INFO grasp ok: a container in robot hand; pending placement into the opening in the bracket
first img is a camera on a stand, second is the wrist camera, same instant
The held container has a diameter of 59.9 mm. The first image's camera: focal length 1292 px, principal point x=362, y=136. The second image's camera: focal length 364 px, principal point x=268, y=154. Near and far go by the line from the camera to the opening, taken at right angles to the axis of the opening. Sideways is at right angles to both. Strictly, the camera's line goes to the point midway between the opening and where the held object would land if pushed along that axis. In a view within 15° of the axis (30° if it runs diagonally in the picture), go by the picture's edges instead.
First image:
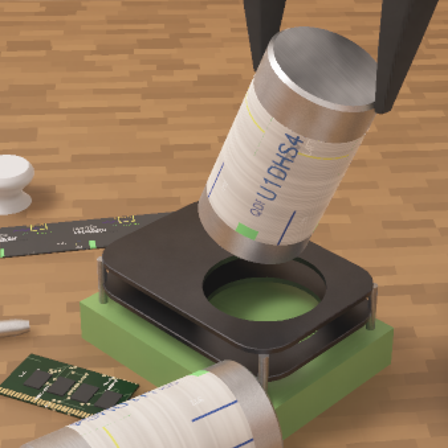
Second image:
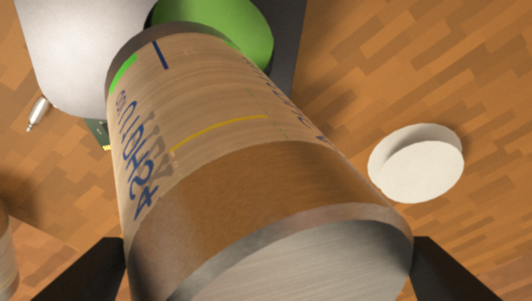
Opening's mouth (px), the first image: x=264, y=284
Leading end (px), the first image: x=252, y=222
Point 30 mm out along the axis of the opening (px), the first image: x=265, y=236
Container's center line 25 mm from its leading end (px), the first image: x=269, y=189
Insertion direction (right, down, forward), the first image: [-0.06, 0.88, 0.46]
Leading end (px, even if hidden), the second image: x=182, y=92
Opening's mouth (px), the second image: x=209, y=53
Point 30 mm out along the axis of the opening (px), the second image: x=201, y=81
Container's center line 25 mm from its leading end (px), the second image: x=196, y=121
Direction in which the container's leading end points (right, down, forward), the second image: [-0.39, -0.55, 0.74]
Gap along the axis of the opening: 36.3 mm
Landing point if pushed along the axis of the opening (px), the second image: x=194, y=56
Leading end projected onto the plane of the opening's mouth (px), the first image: x=251, y=281
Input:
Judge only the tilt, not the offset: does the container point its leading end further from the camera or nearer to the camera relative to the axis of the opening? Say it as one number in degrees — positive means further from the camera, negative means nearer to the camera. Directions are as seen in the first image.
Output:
12
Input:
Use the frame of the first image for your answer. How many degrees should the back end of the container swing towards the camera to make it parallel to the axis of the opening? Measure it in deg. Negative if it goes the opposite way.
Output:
-12
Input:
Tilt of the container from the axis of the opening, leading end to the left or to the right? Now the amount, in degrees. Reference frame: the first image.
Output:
18° left
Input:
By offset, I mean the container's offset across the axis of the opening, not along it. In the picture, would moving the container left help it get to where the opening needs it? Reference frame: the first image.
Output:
No
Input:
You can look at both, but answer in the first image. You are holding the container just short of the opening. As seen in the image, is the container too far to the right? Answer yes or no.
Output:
No
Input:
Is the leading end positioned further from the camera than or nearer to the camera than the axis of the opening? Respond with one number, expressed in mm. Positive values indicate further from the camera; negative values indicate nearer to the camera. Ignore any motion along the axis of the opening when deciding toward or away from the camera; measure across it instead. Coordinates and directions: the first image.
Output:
3.0
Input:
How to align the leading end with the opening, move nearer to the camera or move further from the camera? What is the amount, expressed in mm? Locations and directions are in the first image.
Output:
3.0 mm nearer
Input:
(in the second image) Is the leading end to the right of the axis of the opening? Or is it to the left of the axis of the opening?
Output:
Left
